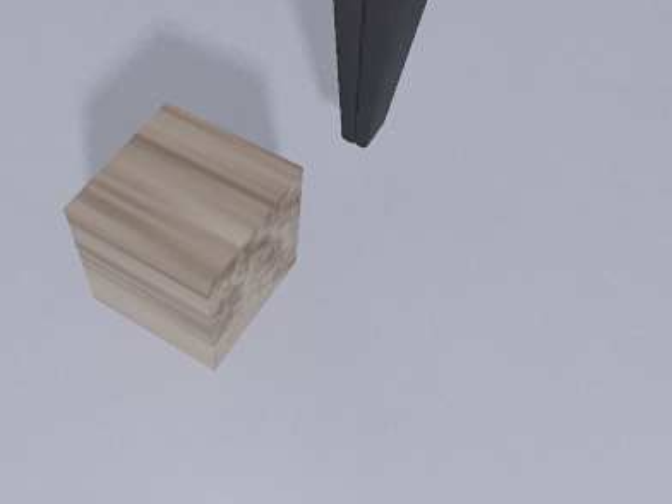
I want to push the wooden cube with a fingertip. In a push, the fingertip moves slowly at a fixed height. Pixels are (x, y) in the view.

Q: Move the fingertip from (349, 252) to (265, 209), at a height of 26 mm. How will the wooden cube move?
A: It slides, and turns counterclockwise by about 10° (seen from above).
